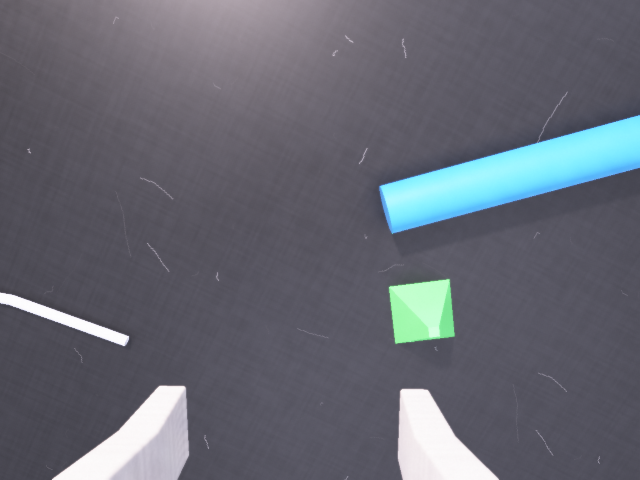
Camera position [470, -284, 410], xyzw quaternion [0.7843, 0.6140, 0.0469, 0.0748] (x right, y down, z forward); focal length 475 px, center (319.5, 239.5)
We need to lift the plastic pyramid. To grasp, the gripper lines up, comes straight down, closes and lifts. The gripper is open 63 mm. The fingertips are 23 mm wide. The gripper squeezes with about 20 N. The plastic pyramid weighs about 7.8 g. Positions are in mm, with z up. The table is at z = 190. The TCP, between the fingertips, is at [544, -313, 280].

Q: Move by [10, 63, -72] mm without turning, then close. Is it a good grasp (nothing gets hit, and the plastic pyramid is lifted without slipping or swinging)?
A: Yes.

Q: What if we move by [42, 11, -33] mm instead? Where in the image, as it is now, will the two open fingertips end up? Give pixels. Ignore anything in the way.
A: [272, 466] and [439, 469]

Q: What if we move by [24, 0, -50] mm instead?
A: [239, 407] and [393, 409]

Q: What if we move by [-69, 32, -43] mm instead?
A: [252, 166] and [428, 167]

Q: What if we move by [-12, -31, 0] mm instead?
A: [78, 408] and [289, 412]
